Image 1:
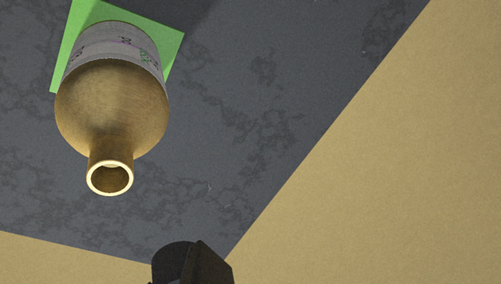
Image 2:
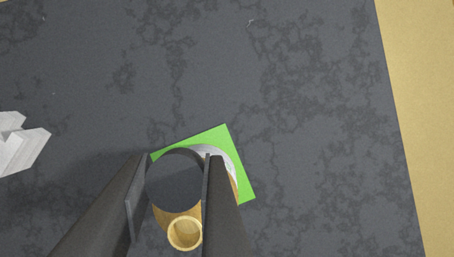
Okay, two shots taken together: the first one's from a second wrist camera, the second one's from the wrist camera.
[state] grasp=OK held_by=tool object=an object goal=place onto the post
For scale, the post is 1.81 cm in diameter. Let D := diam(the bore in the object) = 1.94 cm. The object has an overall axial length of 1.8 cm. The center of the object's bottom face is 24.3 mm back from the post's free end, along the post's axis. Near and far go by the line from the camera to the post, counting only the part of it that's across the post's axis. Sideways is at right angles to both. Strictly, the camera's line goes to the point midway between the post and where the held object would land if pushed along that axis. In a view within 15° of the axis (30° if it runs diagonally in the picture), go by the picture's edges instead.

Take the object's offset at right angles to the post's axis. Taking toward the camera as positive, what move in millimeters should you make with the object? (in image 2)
-33.2 mm

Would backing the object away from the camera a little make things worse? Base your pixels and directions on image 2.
No

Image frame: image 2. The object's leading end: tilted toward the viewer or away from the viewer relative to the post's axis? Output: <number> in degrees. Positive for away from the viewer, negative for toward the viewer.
0
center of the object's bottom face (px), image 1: (179, 260)
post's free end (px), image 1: (110, 178)
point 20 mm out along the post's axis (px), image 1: (108, 212)
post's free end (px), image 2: (185, 233)
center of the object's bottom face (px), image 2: (181, 173)
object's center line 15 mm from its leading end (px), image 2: (175, 181)
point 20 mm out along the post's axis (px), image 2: (179, 251)
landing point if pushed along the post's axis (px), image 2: (187, 162)
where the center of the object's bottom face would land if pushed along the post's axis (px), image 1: (173, 218)

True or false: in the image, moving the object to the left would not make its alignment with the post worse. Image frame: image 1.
True

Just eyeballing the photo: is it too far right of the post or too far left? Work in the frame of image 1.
It's too far right.
